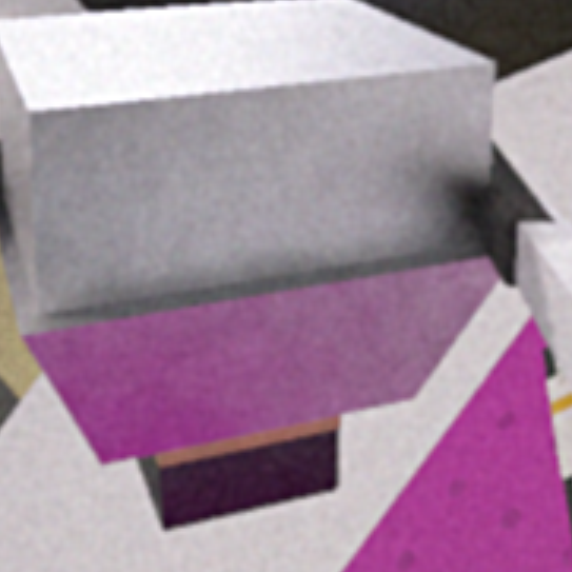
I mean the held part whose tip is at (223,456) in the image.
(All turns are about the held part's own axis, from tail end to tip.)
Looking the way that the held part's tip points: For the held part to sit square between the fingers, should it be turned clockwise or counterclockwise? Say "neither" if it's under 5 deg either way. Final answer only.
clockwise
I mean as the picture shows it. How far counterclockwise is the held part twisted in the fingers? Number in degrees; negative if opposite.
18
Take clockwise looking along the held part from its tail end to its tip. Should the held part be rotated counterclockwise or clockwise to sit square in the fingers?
clockwise
